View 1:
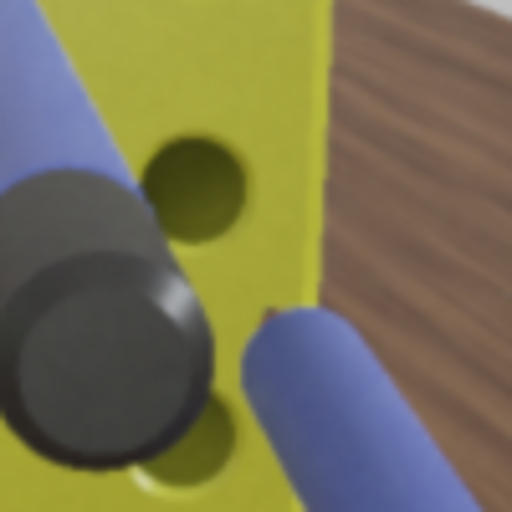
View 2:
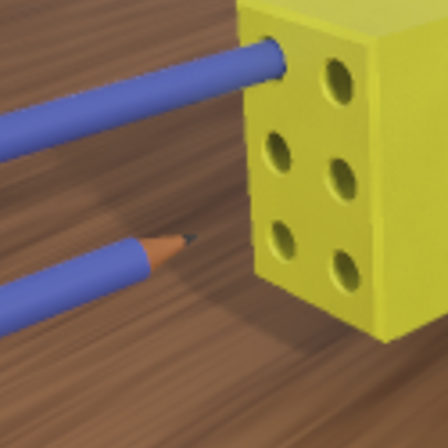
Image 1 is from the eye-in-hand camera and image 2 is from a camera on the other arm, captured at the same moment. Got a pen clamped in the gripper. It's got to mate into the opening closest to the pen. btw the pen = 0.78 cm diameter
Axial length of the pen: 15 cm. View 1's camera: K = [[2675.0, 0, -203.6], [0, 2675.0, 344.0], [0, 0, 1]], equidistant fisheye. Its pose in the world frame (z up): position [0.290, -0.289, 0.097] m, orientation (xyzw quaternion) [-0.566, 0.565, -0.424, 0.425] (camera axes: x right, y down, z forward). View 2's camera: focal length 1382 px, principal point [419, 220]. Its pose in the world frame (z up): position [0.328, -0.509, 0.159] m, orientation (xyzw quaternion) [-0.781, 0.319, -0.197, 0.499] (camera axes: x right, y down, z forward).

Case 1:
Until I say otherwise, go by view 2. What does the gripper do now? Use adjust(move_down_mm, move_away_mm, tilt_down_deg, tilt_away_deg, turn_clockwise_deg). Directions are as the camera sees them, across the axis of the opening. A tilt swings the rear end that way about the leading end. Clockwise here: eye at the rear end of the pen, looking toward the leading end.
adjust(0.0, 0.0, 0, 0, 0)
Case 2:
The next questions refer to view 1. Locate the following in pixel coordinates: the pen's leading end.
[268, 313]
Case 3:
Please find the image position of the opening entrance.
[193, 193]
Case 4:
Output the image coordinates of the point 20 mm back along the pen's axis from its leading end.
[327, 408]
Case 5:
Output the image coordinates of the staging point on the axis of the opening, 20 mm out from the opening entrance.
[234, 258]
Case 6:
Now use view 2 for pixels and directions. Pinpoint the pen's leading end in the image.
[195, 236]
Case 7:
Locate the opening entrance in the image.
[340, 181]
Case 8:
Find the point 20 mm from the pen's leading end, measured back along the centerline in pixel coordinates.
[99, 273]
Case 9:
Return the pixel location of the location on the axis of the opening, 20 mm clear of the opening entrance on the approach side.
[258, 212]
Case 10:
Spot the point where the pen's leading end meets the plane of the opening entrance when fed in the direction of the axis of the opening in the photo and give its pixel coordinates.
[340, 181]
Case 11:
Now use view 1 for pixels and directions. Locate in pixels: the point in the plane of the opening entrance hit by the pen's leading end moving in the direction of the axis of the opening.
[193, 193]
